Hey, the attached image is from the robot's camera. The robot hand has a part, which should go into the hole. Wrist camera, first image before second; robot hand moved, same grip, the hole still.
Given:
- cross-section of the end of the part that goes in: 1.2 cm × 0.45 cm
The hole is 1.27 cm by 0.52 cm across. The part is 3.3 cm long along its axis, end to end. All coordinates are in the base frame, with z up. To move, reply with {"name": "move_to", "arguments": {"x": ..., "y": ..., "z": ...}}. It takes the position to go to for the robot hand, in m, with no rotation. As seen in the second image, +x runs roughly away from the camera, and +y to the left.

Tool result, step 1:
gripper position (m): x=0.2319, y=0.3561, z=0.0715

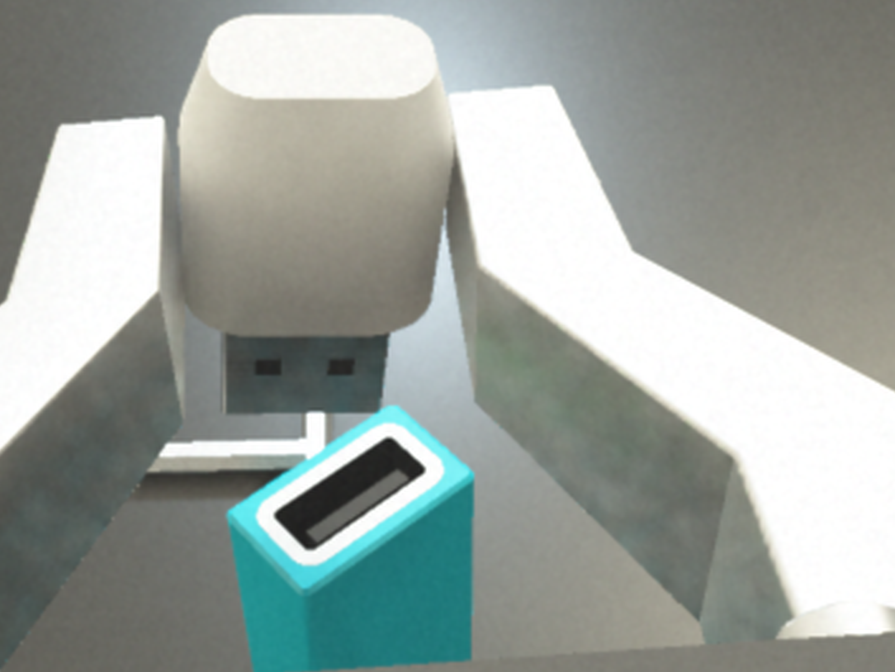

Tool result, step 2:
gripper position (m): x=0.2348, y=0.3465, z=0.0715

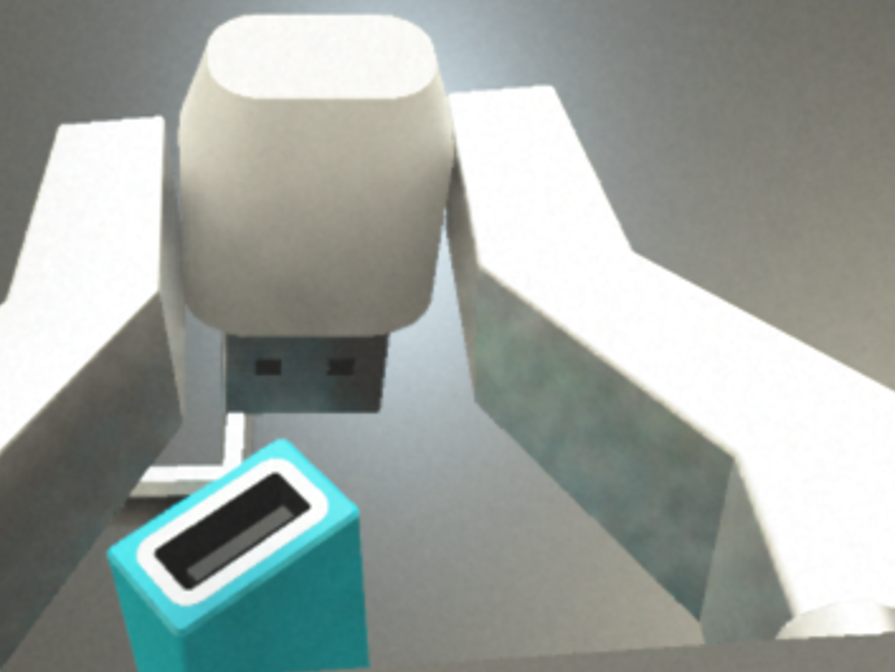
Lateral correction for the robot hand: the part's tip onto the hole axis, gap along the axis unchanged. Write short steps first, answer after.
Now at x=0.2348, y=0.3465, z=0.0715
Move by x=-0.0038, y=0.0063, z=0.0000
x: 0.2348 - 0.0038 = 0.2310
y: 0.3465 + 0.0063 = 0.3528
z: 0.0715 + 0.0000 = 0.0715
Final answer: {"name": "move_to", "arguments": {"x": 0.2310, "y": 0.3528, "z": 0.0715}}

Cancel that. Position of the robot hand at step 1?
x=0.2319, y=0.3561, z=0.0715

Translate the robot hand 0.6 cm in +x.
{"name": "move_to", "arguments": {"x": 0.2408, "y": 0.3465, "z": 0.0715}}
